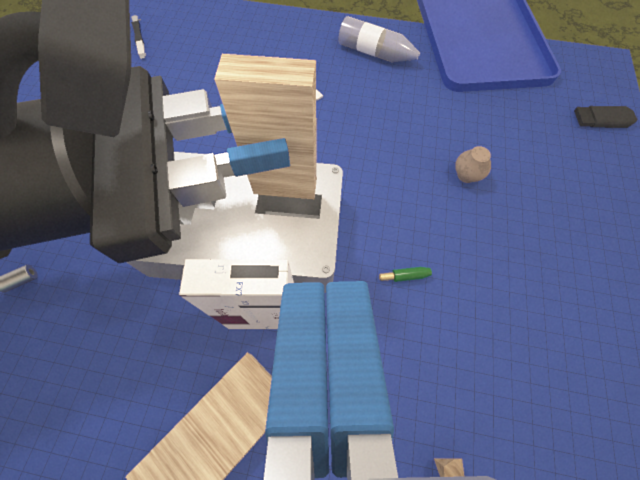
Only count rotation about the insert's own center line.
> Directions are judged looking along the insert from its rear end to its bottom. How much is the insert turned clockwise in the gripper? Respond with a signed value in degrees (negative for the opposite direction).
19
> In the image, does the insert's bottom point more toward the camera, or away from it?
away
